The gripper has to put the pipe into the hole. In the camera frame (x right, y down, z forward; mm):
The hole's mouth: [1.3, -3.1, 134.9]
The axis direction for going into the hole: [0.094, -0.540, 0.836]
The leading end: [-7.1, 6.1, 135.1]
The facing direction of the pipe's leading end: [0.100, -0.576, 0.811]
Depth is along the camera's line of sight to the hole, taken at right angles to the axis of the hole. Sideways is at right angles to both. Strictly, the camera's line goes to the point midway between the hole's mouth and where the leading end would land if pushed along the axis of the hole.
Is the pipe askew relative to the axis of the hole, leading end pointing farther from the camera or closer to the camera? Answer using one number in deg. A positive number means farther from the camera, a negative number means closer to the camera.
-3

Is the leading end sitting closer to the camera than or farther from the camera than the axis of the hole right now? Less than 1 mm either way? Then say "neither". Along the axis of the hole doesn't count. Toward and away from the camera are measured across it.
farther

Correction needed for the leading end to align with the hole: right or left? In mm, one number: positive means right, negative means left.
6.4
